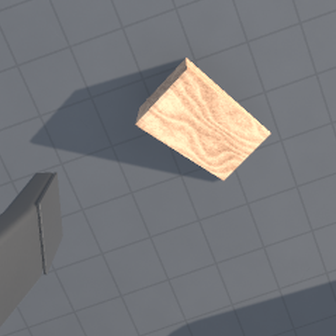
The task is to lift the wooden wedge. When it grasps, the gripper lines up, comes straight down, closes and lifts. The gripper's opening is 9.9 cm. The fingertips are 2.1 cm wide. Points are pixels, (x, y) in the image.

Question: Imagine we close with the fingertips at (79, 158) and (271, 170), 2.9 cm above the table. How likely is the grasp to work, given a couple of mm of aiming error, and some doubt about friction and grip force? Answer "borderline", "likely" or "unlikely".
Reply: unlikely
